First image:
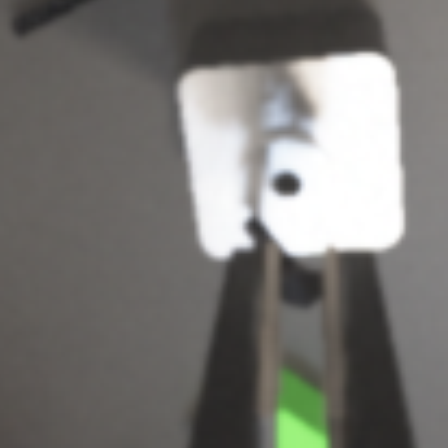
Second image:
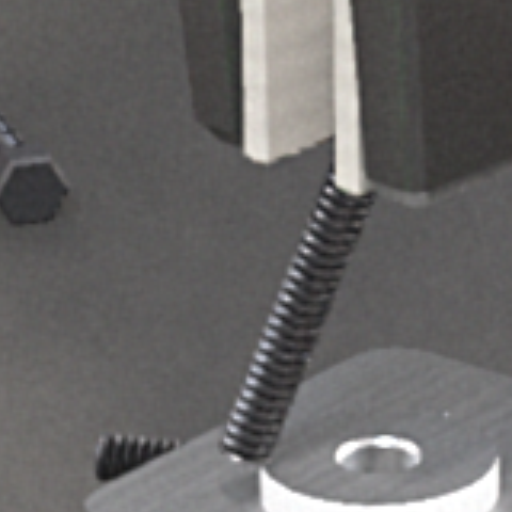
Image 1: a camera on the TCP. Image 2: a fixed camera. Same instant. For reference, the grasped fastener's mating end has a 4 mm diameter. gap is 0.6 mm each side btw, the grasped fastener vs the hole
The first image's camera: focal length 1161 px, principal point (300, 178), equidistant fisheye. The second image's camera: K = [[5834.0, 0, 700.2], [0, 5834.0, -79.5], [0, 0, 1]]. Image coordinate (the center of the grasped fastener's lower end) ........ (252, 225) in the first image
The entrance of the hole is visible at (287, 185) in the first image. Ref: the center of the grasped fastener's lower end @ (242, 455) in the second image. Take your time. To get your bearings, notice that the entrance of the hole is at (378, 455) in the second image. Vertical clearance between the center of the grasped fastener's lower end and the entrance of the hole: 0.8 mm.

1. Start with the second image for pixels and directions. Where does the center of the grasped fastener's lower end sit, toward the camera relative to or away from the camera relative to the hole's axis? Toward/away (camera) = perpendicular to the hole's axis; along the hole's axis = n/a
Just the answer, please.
Toward
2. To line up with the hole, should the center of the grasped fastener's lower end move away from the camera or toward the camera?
Away
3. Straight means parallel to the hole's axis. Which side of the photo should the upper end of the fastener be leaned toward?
The left.
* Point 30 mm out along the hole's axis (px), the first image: (285, 286)
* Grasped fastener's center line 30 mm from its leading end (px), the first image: (299, 283)
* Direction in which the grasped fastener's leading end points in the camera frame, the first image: [-0.27, -0.25, 0.93]
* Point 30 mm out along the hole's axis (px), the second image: (373, 55)
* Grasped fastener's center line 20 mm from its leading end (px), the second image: (342, 207)
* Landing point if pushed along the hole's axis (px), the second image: (242, 465)
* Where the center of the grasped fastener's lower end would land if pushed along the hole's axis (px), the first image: (252, 223)
